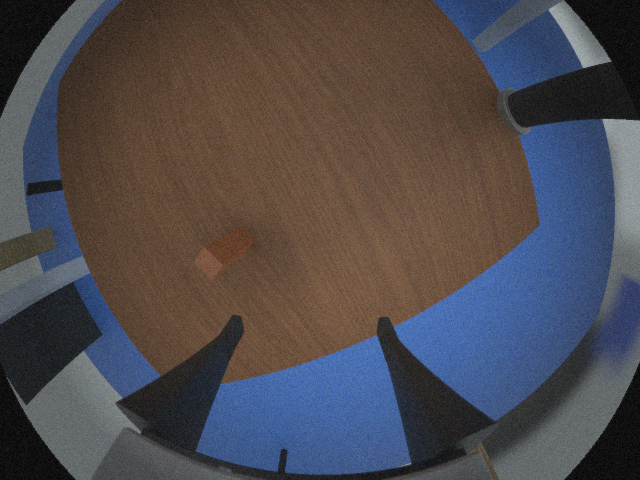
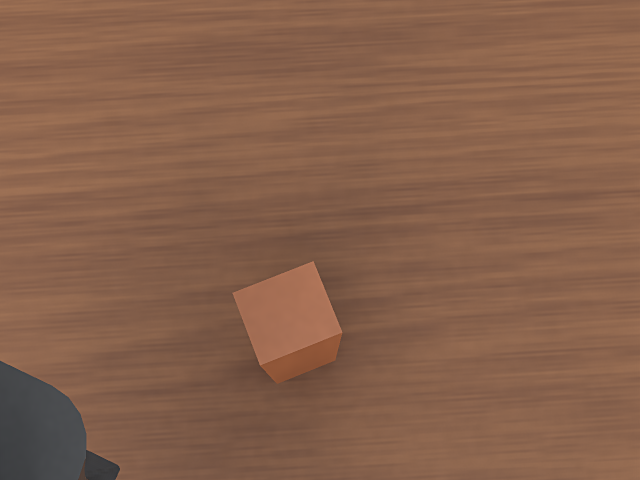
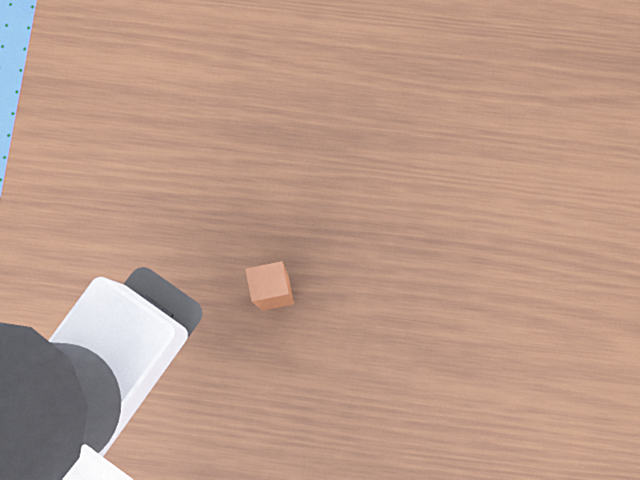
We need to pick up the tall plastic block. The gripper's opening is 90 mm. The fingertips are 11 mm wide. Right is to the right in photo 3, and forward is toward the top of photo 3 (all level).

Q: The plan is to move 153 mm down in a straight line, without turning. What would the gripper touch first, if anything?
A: Nothing
